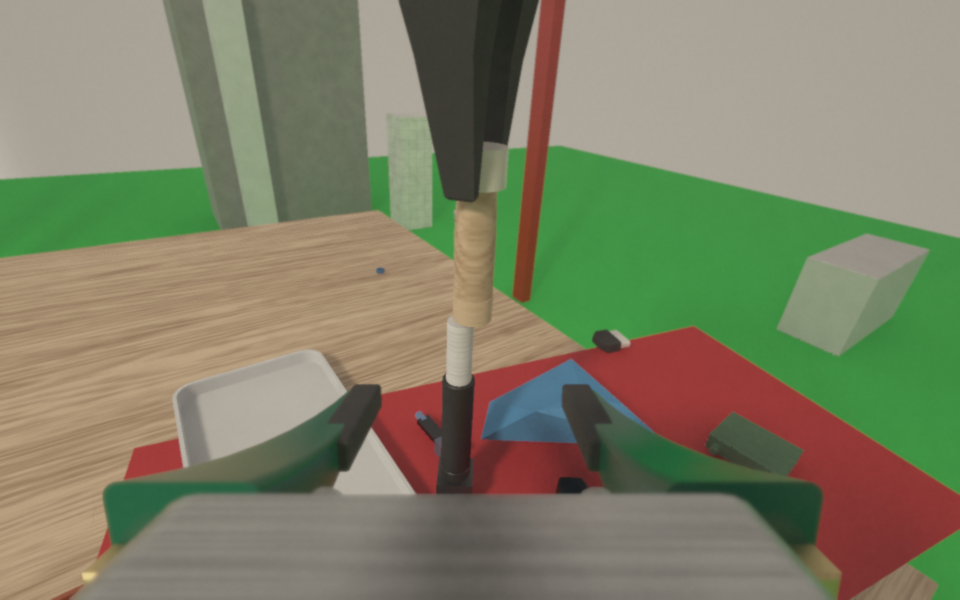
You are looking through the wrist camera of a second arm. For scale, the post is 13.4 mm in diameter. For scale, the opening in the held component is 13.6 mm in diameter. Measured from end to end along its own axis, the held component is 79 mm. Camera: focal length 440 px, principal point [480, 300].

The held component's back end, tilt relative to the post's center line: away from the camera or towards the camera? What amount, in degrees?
0°
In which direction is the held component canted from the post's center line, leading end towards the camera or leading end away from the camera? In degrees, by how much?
0°
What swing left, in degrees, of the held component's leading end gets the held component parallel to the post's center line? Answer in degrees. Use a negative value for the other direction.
+1
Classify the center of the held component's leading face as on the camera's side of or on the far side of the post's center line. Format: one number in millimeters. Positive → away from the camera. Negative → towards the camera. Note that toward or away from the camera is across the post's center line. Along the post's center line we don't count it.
-4.3
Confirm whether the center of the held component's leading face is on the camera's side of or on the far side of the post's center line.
Camera's side
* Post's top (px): [460, 321]
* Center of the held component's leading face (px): [472, 317]
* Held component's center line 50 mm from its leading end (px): [476, 217]
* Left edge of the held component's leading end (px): [452, 316]
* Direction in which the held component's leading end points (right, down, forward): [-0.04, 0.89, 0.46]
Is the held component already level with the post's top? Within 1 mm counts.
No
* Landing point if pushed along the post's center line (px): [471, 326]
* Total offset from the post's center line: 7.0 mm
